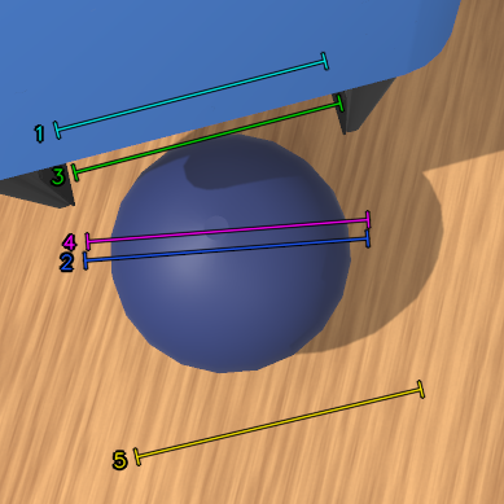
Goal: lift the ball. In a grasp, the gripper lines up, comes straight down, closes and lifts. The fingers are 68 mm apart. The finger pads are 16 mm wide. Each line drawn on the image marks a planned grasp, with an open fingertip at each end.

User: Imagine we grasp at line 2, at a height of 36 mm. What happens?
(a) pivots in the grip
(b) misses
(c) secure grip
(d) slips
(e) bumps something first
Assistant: c
